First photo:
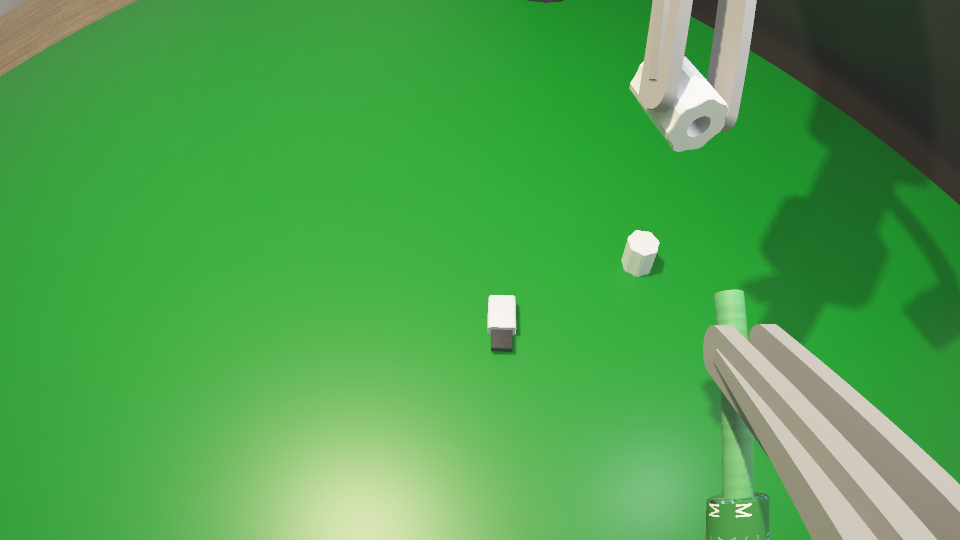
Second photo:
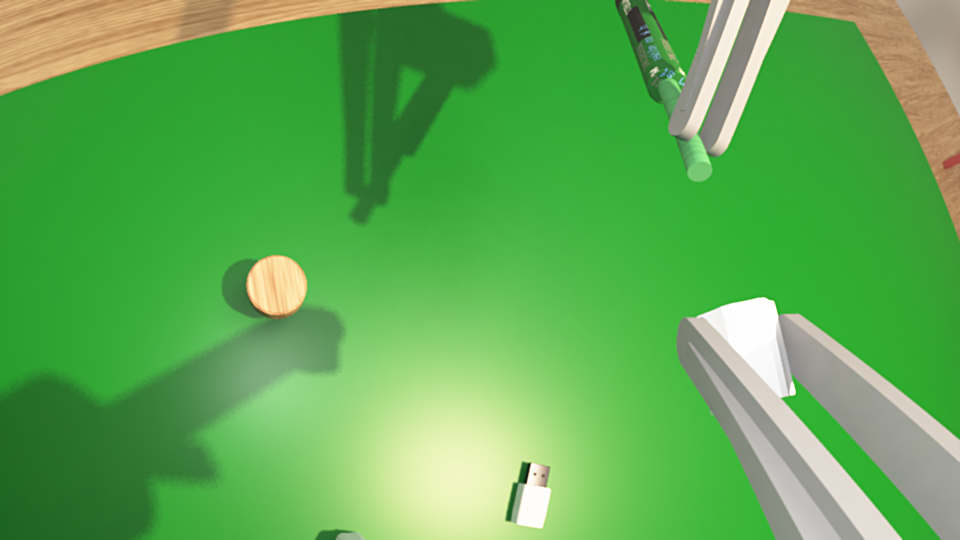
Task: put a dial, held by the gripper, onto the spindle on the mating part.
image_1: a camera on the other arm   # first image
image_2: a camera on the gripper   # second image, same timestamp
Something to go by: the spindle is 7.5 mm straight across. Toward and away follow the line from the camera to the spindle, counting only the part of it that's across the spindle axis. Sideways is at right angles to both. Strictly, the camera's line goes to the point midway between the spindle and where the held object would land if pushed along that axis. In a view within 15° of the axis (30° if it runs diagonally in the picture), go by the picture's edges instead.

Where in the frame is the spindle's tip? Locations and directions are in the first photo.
[728, 293]
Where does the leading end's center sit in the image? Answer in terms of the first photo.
[698, 126]
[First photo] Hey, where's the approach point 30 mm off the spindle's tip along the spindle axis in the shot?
[713, 179]
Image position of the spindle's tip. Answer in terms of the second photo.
[699, 171]
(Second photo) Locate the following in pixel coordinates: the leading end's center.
[731, 312]
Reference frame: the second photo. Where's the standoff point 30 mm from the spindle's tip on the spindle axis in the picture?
[724, 247]
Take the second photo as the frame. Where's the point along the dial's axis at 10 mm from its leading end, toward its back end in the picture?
[741, 353]
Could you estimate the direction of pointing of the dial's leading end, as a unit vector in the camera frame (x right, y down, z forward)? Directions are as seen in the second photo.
[-0.13, -0.93, 0.34]
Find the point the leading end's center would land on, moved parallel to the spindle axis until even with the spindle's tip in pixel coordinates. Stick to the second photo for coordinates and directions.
[693, 179]
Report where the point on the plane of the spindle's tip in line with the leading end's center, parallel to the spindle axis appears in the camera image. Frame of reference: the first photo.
[722, 296]
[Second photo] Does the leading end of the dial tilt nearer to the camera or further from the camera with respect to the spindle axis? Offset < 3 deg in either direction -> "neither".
nearer
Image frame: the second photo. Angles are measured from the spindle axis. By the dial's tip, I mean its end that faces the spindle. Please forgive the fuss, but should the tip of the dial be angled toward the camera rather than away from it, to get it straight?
No
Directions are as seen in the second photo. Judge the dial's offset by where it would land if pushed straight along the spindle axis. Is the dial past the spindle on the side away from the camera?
Yes
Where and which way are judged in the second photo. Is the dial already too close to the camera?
No
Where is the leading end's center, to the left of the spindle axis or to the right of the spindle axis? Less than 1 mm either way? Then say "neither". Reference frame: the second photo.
left
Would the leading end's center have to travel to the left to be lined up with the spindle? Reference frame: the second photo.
no
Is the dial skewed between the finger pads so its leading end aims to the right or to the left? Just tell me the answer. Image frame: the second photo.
left
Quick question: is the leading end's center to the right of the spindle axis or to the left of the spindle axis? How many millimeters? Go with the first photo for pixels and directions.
1 mm left
